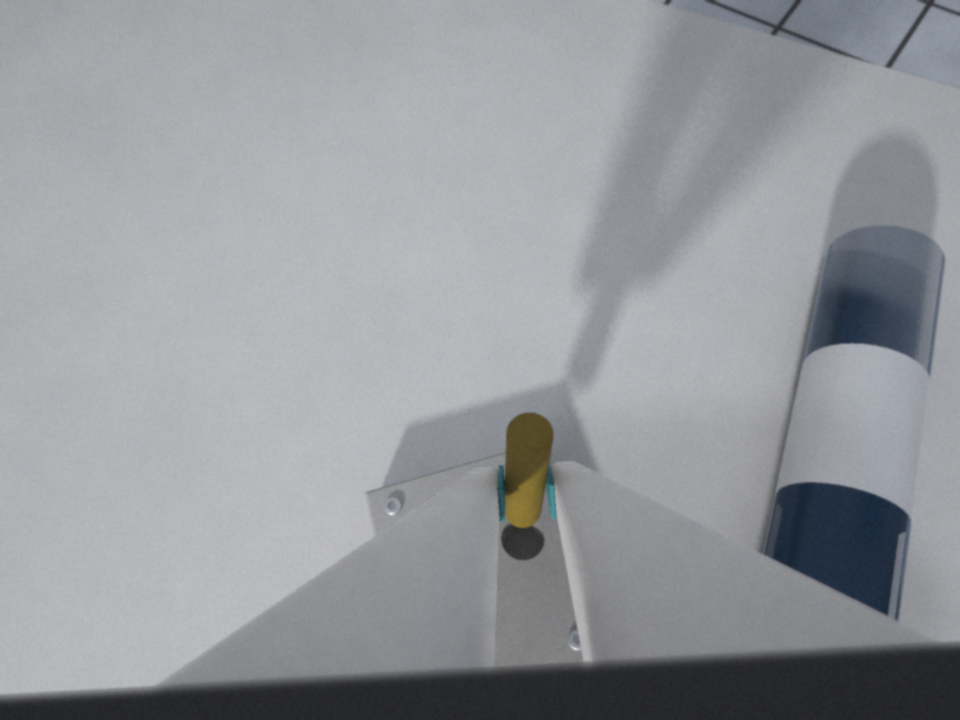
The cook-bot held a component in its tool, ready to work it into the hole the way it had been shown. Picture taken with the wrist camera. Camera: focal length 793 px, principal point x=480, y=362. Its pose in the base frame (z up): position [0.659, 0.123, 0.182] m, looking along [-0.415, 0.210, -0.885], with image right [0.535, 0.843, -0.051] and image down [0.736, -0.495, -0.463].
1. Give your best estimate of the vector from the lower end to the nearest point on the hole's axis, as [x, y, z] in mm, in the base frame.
[2.8, -1.8, 0.0]
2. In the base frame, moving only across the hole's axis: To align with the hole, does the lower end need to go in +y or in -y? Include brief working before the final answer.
Move right ≈ 0.0 mm, along [0.55, 0.84, 0.00]
Move away from the camera ≈ -3.3 mm, along [-0.84, 0.55, 0.00]
y: 0.0 × 0.84 + -3.3 × 0.55 = -1.8 mm
So: -y
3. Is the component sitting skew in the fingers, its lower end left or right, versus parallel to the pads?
left
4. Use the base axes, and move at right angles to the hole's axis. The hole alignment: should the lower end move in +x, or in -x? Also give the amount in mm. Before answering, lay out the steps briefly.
Move right ≈ 0.0 mm, along [0.55, 0.84, 0.00]
Move away from the camera ≈ -3.3 mm, along [-0.84, 0.55, 0.00]
x: 0.0 × 0.55 + -3.3 × -0.84 = 2.8 mm
So: +x, 2.8 mm
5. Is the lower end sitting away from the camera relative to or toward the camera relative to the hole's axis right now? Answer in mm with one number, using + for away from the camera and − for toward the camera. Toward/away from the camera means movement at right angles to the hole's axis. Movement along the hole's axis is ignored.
3.3
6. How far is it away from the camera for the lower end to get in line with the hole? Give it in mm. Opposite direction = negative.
-3.3
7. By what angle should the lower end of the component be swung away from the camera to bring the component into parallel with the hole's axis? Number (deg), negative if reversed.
1
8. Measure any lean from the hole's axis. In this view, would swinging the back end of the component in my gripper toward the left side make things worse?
No
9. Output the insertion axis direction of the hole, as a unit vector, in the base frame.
[0.00, 0.00, -1.00]
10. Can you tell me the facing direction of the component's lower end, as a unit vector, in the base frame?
[-0.01, -0.04, -1.00]
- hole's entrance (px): x=522, y=538
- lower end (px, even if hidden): x=522, y=510
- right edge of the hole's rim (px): x=544, y=538
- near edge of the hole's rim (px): x=523, y=560
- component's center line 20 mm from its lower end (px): x=525, y=477
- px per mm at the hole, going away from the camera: 4.6
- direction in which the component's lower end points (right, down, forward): [0.02, 0.47, 0.88]
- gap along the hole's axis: 9.7 mm
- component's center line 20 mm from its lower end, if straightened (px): x=522, y=478
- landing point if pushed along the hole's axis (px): x=522, y=523
